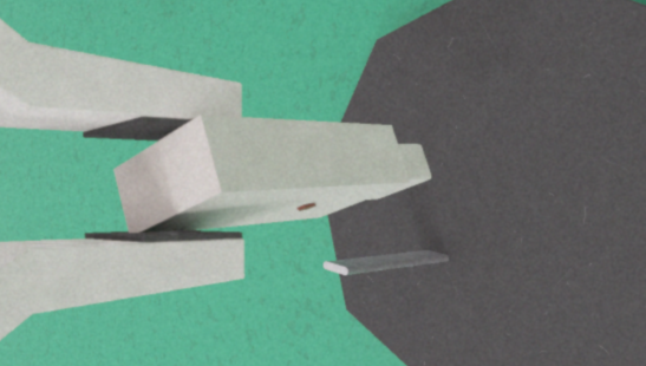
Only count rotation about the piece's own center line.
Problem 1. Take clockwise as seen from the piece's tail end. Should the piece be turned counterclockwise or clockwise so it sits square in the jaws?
Clockwise

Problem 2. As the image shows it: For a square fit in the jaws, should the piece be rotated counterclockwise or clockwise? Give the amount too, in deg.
Clockwise, 17 deg

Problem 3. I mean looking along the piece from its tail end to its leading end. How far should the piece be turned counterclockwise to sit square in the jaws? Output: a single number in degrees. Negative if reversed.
-17

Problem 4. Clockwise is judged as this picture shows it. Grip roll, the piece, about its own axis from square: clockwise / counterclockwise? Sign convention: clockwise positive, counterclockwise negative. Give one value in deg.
-17
